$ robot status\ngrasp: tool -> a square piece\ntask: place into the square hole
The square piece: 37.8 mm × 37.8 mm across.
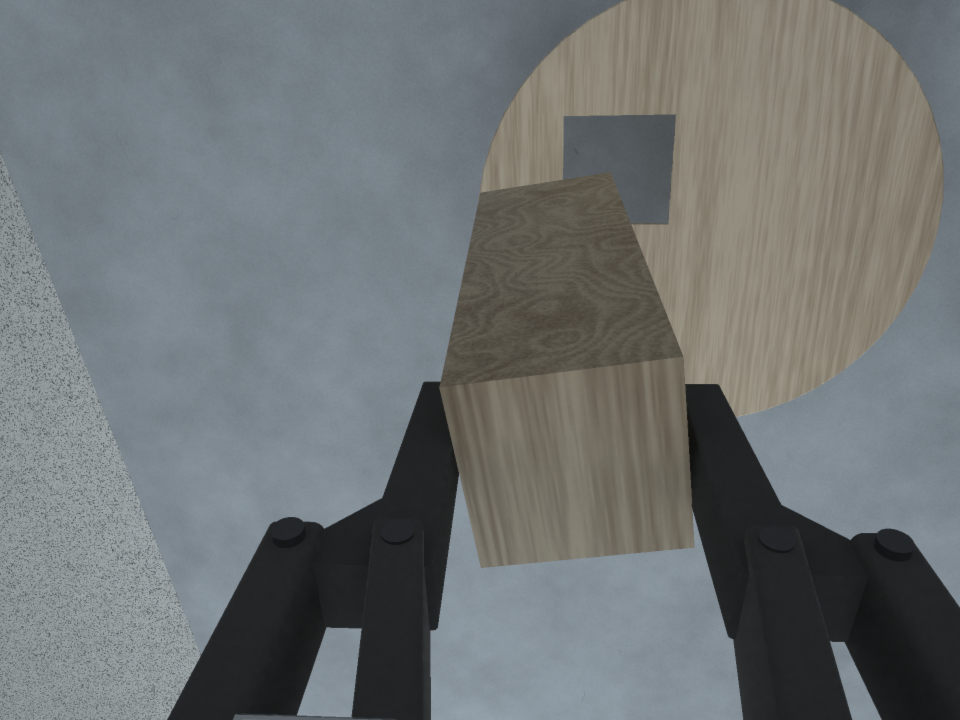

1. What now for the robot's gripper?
Tilt the square piece's rear end 5° left and 2° up in the image, pivoting on its tip. Roll it 8° clockwise, as seen from its rear end. Move the square piece 18.9 mm right and 11.0 mm up in the image. Then slide it straight in.

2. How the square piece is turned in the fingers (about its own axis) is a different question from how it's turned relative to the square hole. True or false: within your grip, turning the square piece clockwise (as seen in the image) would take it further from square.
False
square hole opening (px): (617, 171)
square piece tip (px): (553, 244)
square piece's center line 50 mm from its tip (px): (559, 312)
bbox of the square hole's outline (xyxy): [562, 114, 676, 224]
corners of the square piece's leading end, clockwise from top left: (480, 192), (610, 172), (622, 293), (501, 310)
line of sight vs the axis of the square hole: 12°
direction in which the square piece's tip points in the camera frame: [0.05, -0.47, 0.88]

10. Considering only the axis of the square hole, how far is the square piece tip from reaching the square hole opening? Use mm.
Hard to tell when looking along the axis: probably 50 to 79 mm. A side view would help.
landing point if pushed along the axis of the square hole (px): (562, 200)
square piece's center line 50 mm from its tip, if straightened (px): (540, 305)
